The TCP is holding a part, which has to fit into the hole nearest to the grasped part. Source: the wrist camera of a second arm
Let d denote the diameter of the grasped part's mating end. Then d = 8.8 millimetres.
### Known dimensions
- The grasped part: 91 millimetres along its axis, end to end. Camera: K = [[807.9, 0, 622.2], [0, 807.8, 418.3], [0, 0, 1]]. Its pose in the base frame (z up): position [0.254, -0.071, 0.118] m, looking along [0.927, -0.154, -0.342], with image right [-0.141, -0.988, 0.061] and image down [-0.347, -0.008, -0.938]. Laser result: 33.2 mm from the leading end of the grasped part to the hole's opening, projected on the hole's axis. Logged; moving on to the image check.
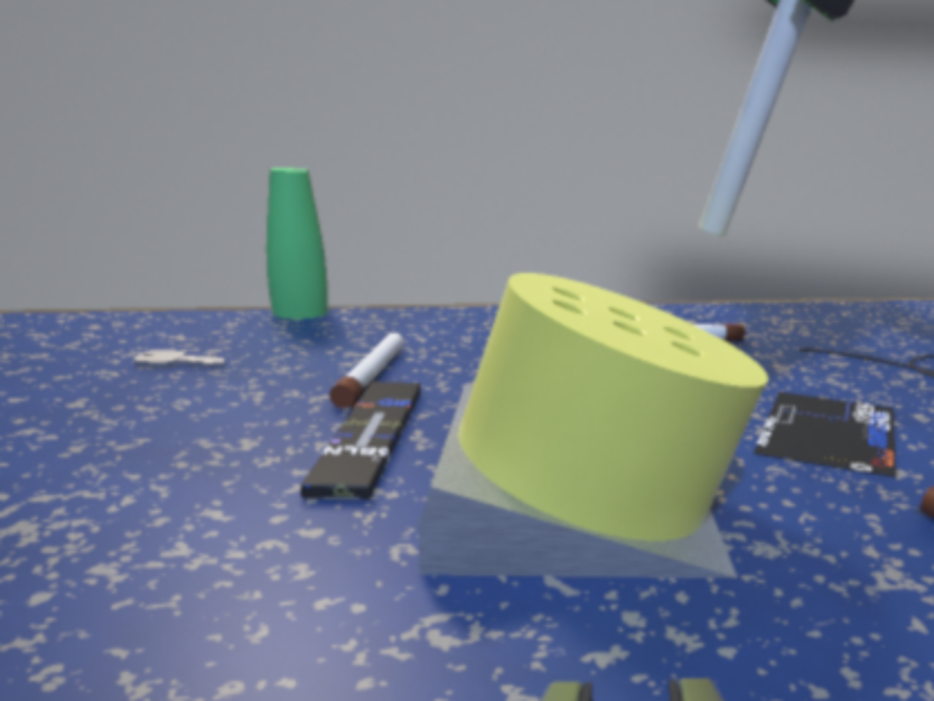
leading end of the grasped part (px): [711, 231]
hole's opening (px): [678, 333]
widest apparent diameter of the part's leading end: 26 px
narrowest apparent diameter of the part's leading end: 4 px
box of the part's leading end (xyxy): [699, 227, 723, 236]
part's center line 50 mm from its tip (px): [774, 61]
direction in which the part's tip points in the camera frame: [-0.31, 0.87, 0.39]
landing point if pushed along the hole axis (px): [670, 331]

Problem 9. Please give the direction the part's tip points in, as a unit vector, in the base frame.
[0.11, 0.24, -0.97]

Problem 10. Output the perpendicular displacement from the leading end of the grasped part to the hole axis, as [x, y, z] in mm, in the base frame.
[1.5, -2.9, -0.9]

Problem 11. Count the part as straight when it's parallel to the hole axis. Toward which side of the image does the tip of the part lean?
Right

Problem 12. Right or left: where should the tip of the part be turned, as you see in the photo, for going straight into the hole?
left

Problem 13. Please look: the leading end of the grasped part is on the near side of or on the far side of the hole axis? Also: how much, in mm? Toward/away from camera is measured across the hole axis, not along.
Can't tell exactly from this view: somewhere between 12.0 mm to the near side and 5.0 mm to the far side. A closer look or another angle would help.

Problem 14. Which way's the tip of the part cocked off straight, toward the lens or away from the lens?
Away

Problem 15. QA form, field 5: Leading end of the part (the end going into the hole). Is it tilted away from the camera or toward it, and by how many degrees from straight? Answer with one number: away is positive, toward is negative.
6°

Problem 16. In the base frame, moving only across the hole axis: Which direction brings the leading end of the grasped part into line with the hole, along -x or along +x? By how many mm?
+x, 1.5 mm
